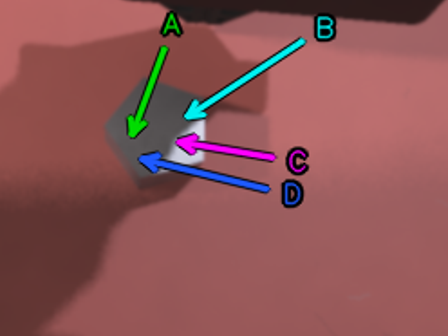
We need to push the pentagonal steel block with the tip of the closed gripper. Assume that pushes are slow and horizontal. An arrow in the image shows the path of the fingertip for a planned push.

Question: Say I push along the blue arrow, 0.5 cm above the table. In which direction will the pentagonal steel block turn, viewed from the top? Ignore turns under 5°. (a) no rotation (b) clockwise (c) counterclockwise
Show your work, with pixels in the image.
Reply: The push goes from (266, 189) to (142, 159).
In the image, it goes mostly left.
The center of mass is at (157, 135). Projected to the push's height, it's at (156, 139).
The push's line passes below the center of mass.
Pushing left, below the center of mass, turns it clockwise.
Answer: b
